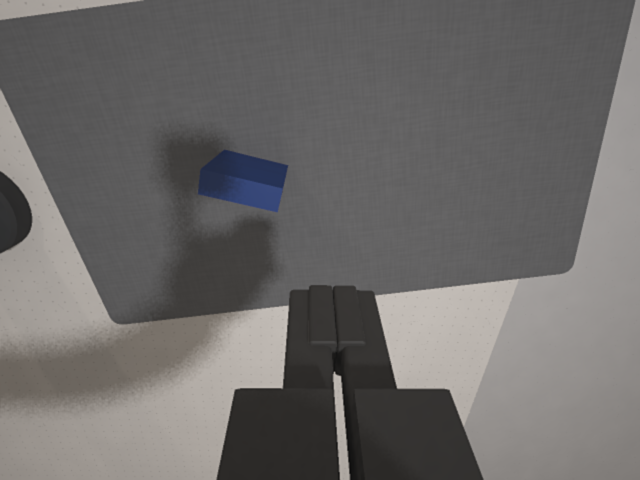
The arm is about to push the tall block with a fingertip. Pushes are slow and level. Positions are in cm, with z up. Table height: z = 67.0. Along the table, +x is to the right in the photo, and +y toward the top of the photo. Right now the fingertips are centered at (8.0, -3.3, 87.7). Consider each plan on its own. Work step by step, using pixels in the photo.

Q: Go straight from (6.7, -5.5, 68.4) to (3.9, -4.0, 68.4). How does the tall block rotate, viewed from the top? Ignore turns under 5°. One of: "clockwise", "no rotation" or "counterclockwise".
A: Center of mass: (248, 178)
Path: (304, 195) to (272, 180)
The line of the push goes through the center of mass.
That leaves almost no lever to turn it.
Answer: no rotation

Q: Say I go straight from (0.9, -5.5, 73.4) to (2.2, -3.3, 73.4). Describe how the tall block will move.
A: Center of mass: (248, 178)
Path: (227, 216) to (242, 188)
The push is 6.4 cm up, and the edge of the base is 1.0 cm past the center of mass.
Tipping takes table friction over about 0.2, and most tables have more.
Answer: It starts to tip over.
